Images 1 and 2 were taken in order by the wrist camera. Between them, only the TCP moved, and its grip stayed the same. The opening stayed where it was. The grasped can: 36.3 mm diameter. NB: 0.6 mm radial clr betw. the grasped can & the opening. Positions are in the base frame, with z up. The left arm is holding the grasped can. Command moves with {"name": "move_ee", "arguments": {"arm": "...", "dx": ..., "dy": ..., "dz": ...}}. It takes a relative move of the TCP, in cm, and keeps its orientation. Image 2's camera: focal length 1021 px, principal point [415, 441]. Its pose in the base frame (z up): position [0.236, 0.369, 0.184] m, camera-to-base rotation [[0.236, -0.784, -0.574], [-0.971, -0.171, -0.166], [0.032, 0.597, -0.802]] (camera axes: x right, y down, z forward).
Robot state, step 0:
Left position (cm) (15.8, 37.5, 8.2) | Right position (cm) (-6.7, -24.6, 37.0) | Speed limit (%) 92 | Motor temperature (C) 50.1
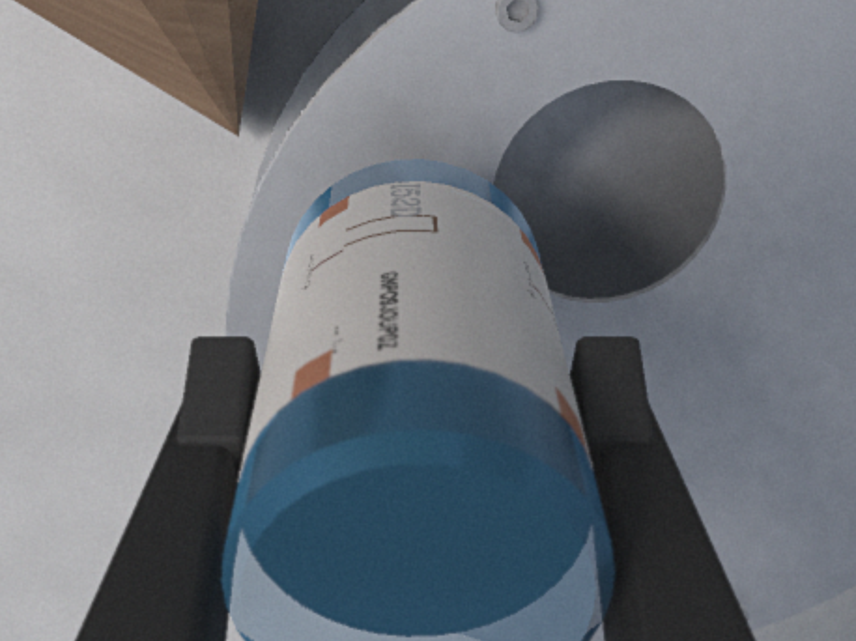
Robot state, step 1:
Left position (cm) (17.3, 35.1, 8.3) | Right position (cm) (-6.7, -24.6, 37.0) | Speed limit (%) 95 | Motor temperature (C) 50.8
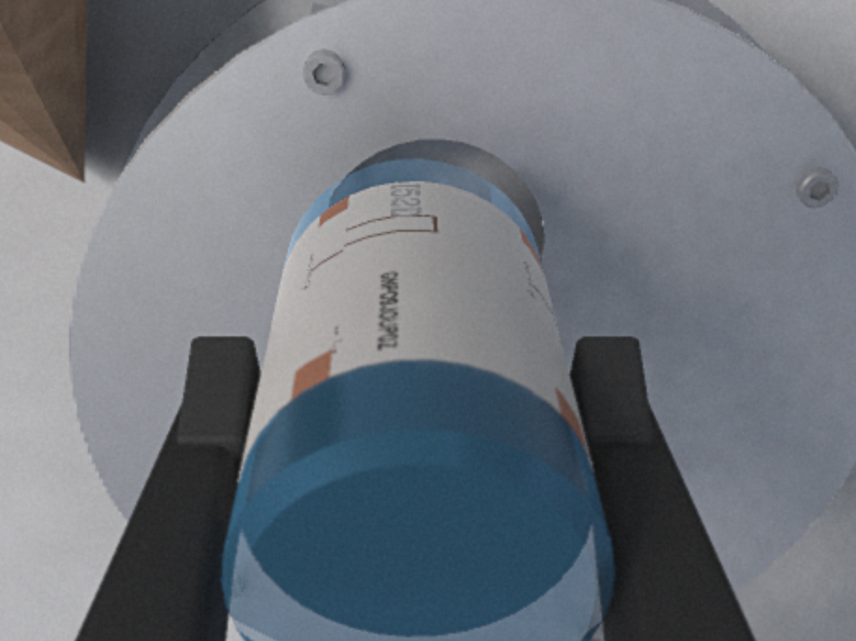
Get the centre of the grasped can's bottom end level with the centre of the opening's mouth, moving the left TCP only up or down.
{"name": "move_ee", "arguments": {"arm": "left", "dx": 0.0, "dy": 0.0, "dz": -2.2}}

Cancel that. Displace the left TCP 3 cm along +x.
{"name": "move_ee", "arguments": {"arm": "left", "dx": 3.0, "dy": 0.0, "dz": 0.0}}
